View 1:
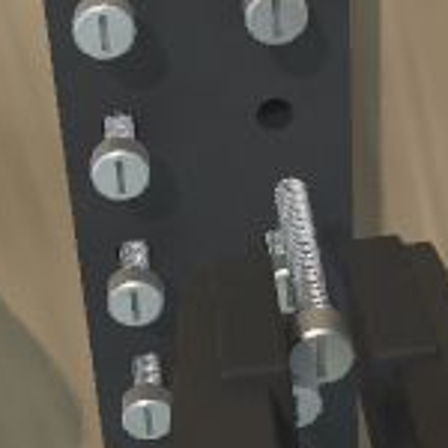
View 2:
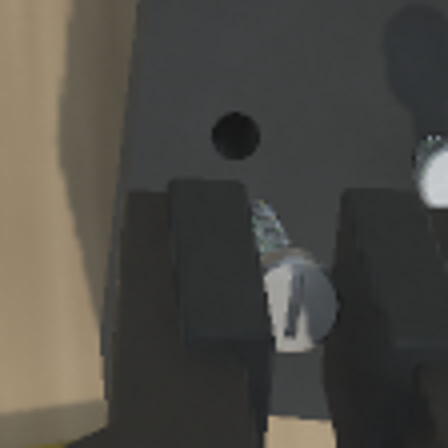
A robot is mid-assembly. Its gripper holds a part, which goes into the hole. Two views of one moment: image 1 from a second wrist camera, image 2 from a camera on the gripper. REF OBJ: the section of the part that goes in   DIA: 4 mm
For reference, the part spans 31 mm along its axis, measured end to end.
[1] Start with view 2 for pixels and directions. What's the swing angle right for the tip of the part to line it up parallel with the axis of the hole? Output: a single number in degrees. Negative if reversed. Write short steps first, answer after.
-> Tip at [255, 220]
30 mm back along its center line: [292, 303]
If it were straight, that would be at [293, 309]
The difference has a component of 0.7 px left
At about 12.67 px/mm, that's 0.7 / 12.67 = 0.1 mm
Its rear end leans asin(0.1 / 30) = 0° that way
So: 0
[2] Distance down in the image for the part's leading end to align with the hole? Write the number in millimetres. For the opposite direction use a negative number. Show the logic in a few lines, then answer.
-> Tip at [255, 220], hole at [235, 136]
Gap along the axis ≈ 23.1 mm
Pushed straight in, it lands at [233, 168]
Its miss has a component of 32.0 px down in the image
Scale that way ≈ 9.47 px/mm
Offset = 32.0 / 9.47 = 3.4 mm
So: -3.4
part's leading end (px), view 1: [290, 190]
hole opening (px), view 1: [275, 114]
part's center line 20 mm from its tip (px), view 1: [309, 293]
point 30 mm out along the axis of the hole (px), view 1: [298, 245]
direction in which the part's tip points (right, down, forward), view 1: [-0.04, -0.54, 0.84]
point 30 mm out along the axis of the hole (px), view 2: [265, 201]
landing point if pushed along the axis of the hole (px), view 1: [272, 93]
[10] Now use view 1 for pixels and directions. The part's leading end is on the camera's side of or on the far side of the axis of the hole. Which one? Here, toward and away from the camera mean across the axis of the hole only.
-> camera's side
